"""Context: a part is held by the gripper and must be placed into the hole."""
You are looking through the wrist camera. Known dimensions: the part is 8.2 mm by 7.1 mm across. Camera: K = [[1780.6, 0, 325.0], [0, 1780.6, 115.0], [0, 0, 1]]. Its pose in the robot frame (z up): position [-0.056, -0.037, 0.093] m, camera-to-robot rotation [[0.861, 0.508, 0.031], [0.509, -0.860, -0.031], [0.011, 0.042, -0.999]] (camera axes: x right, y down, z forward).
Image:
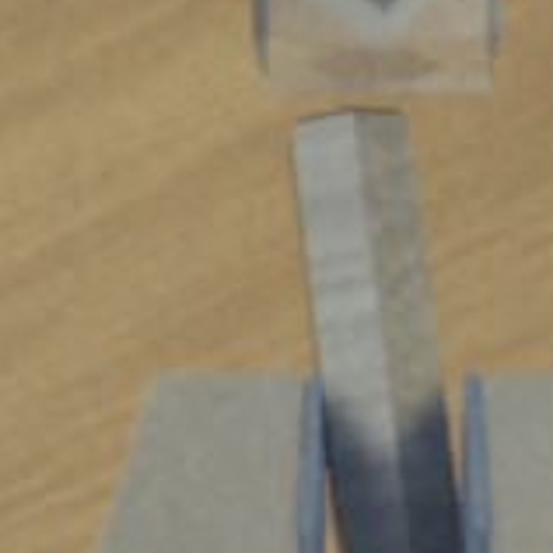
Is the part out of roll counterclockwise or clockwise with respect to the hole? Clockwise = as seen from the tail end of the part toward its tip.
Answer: Counterclockwise

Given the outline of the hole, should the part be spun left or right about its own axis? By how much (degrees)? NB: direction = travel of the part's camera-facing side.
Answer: Right, 23 degrees

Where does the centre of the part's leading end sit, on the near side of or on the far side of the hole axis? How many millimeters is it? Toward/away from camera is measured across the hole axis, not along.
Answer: Far side, 4.5 mm

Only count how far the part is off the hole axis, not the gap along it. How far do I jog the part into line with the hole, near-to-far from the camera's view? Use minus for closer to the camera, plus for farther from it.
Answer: -4.5 mm

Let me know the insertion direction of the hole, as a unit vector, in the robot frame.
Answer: [-0.49, 0.83, -0.27]

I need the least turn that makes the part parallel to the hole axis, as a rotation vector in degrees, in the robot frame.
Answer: [1, -1, -7]

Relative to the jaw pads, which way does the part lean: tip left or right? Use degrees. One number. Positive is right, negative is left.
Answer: -7

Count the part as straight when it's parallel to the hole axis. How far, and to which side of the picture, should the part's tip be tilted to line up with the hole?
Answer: 7° to the right

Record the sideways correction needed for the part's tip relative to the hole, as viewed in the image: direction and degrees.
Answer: Right, 7°

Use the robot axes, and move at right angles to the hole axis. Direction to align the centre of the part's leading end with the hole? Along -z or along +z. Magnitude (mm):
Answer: +z, 4.4 mm

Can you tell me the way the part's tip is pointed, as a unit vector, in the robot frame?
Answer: [-0.59, 0.76, -0.28]

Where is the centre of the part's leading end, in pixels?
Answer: (344, 120)

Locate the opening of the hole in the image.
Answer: (376, 66)

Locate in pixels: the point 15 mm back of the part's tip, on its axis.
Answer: (375, 361)

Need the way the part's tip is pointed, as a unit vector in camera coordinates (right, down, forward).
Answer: [-0.12, -0.96, 0.24]

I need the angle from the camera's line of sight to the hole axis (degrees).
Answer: 75 degrees

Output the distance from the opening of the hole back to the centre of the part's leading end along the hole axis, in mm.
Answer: 2.3 mm

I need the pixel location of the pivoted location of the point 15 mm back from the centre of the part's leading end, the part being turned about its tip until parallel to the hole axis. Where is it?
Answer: (345, 363)

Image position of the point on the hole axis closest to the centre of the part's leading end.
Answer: (376, 103)

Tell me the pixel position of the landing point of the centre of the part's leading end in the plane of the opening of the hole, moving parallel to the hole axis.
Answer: (344, 84)

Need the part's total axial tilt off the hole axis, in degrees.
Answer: 7 degrees
